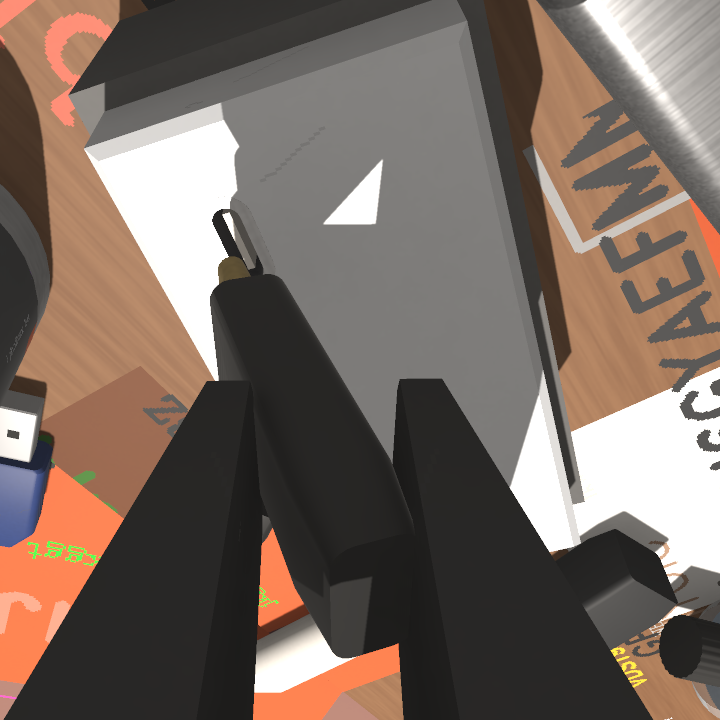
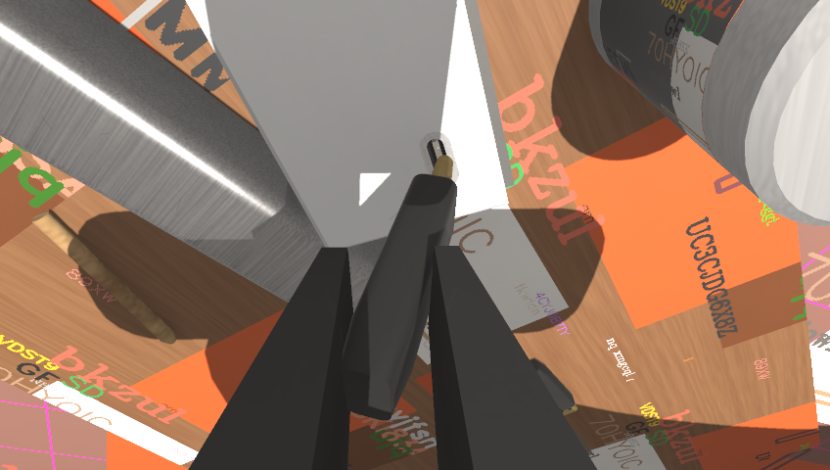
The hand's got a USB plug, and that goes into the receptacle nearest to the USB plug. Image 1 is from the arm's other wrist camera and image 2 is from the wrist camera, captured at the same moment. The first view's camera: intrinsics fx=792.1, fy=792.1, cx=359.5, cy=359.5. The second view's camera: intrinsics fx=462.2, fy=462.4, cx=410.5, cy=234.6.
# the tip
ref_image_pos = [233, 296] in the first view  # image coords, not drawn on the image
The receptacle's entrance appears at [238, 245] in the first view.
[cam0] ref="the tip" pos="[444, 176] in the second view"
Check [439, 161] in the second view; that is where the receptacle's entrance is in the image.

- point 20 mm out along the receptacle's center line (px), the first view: [218, 374]
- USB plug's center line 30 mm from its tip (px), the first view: [333, 508]
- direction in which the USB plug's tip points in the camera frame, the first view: [-0.34, -0.51, 0.79]
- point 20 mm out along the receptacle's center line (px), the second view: [452, 234]
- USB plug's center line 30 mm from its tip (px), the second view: [387, 333]
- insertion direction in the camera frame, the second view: [-0.04, -0.62, 0.78]
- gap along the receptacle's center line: 7.1 mm
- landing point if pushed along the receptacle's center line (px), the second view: [440, 154]
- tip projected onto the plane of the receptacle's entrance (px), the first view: [239, 256]
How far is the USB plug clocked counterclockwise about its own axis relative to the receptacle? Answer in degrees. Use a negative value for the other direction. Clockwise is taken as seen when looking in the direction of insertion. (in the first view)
-19
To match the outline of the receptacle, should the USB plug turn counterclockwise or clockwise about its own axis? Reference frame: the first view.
counterclockwise
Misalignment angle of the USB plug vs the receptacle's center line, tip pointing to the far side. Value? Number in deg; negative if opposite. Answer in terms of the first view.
9
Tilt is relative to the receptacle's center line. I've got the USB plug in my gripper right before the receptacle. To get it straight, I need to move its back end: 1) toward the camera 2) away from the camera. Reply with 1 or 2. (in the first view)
2
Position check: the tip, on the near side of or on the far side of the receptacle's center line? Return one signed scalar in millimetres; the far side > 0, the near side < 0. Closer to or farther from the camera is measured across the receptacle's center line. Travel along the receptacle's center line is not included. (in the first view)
1.2
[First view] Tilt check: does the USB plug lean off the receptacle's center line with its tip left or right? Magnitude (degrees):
left, 16 degrees
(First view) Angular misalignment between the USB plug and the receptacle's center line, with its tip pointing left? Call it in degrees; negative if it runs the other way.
16
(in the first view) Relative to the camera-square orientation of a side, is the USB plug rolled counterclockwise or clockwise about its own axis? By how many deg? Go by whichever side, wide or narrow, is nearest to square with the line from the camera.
clockwise, 17 degrees
